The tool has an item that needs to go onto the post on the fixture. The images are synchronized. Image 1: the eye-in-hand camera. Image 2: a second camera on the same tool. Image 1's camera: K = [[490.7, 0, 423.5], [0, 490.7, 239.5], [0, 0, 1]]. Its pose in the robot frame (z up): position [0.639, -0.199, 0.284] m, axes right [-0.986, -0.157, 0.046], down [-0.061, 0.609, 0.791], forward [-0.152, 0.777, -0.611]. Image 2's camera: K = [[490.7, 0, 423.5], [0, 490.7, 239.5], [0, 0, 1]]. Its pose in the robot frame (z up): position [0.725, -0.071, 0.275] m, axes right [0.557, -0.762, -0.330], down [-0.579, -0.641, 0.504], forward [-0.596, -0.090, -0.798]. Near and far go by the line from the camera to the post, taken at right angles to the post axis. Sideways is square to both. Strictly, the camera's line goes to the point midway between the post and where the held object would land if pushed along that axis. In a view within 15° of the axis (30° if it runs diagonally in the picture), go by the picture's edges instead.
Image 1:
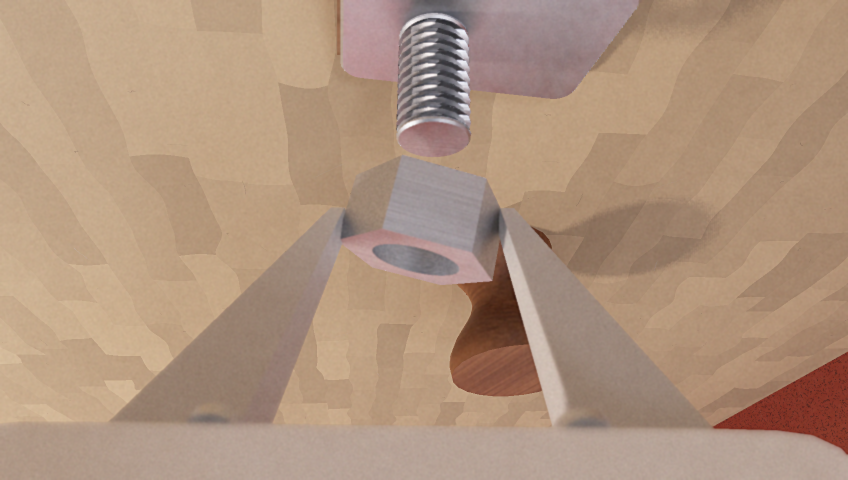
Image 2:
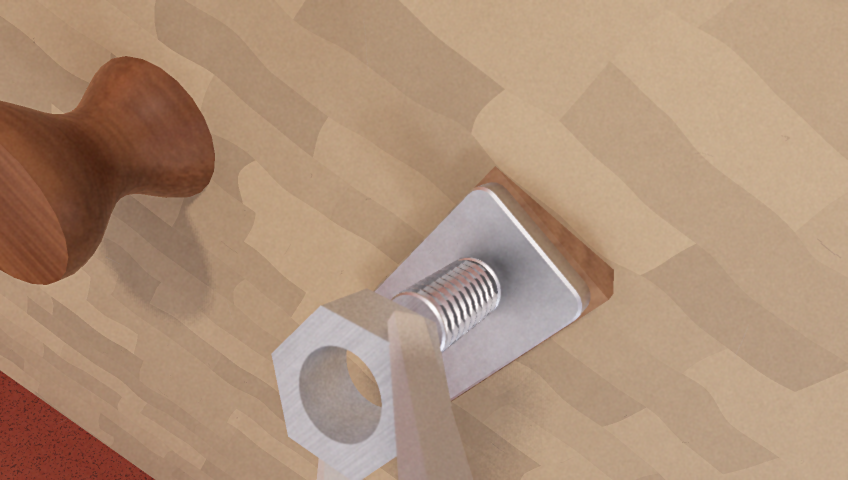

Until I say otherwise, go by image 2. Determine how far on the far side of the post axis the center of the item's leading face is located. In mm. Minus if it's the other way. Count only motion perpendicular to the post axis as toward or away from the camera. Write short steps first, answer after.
Image 2: leading end at (382, 365), post at (413, 327)
Image 1: leading end at (431, 194), post at (433, 140)
Let g be the gap along the axis, d the offset away from image 2's camera, and s the offset downward in image 2
s ≈ 4.0 mm
In image 2 it looks 12.9 mm out along the axis: 0.7 g + 0.71 d - 0.01 s = 12.9
In image 1 it looks -0.6 mm across the axis (right is positive): 0.97 d + 0.24 s = -0.6
Solving: g = 20.1 mm, d = -1.6 mm
Final answer: -1.6

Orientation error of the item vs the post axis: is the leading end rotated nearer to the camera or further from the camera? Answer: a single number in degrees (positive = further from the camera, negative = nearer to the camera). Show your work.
If it were straight, the item would be seen about 50° from end-on
It's seen about 38° from end-on
Its tail end leans 50 - 38 = 12° nearer to the camera, so its leading end points further from the camera
Final answer: 12

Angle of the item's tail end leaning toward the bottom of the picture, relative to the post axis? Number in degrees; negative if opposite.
-2

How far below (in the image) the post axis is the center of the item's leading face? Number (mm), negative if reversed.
4.0
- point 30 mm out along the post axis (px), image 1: (433, 232)
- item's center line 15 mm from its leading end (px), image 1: (419, 242)
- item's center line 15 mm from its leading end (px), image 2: (351, 386)
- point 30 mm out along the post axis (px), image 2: (347, 372)
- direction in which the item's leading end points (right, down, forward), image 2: [0.45, -0.12, 0.88]
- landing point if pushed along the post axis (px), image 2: (423, 336)
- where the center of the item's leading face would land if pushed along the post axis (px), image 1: (431, 133)

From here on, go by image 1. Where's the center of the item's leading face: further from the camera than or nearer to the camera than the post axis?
nearer

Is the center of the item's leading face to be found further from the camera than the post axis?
no
